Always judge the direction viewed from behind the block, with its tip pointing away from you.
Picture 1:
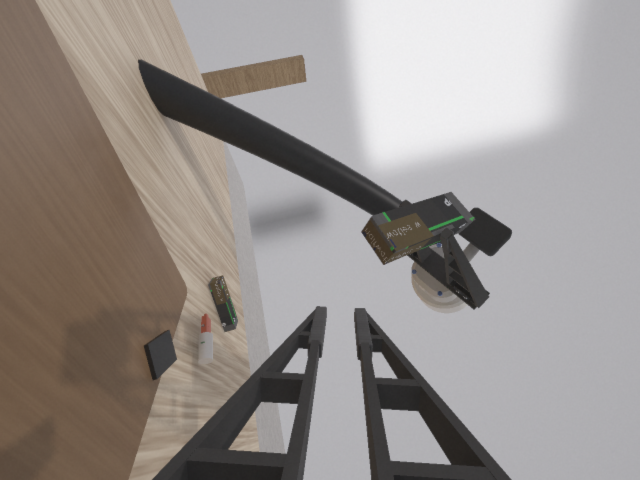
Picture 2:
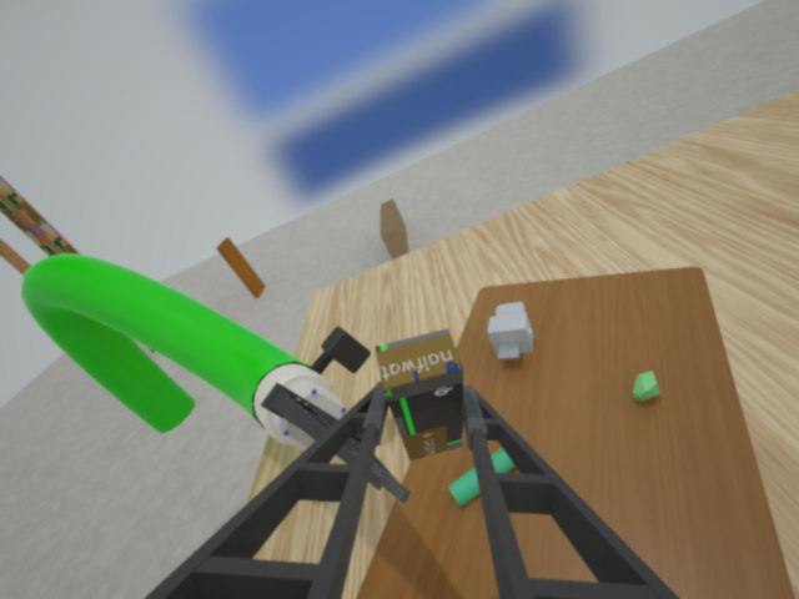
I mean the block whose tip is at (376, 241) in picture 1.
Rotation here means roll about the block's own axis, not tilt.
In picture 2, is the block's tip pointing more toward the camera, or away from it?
away
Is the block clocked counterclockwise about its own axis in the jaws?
yes
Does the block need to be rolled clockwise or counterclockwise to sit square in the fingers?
clockwise
